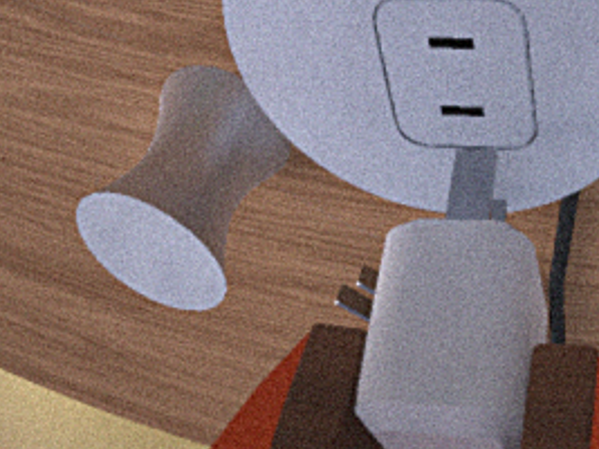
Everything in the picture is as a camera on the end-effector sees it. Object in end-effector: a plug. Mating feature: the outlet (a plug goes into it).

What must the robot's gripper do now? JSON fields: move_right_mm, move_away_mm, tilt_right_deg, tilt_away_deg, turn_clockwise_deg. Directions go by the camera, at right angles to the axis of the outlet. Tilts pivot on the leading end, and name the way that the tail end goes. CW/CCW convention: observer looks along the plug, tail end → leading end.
{"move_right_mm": -7.7, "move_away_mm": -16.2, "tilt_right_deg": -4, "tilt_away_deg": -7, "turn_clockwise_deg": 0}
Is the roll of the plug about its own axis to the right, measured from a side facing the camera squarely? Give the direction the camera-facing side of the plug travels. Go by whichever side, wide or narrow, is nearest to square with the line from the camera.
No
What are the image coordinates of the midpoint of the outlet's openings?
(456, 78)
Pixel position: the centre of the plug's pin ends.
(482, 176)
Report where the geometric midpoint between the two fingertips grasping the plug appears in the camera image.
(461, 378)
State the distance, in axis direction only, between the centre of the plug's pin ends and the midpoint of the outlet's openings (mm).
2.6 mm
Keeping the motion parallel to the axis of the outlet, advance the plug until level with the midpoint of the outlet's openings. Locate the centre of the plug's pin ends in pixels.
(485, 165)
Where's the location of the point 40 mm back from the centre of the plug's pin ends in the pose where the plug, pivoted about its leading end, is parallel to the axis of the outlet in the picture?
(438, 392)
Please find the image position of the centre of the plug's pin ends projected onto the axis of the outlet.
(453, 88)
